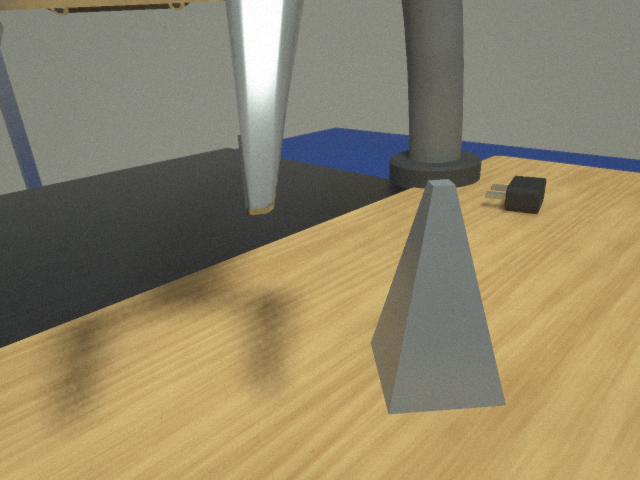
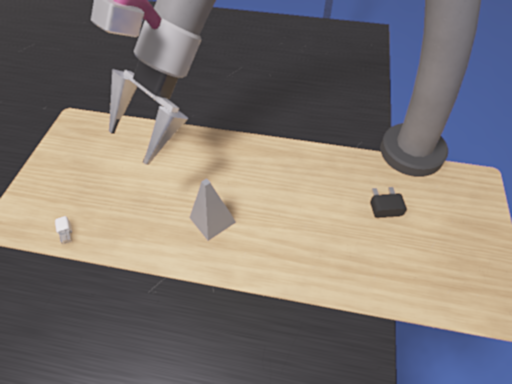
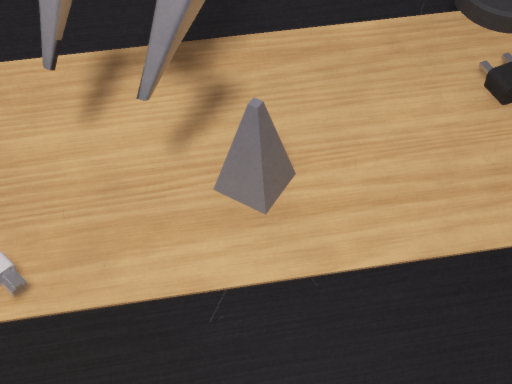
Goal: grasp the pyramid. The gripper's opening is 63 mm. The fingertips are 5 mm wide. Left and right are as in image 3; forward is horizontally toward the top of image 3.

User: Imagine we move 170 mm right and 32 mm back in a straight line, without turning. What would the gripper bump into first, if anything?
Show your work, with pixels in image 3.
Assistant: Path of the gripper's tip: (94, 84) to (364, 121)
Height above the table: 89 mm to 89 mm
Nothing is in the way.
Answer: Nothing
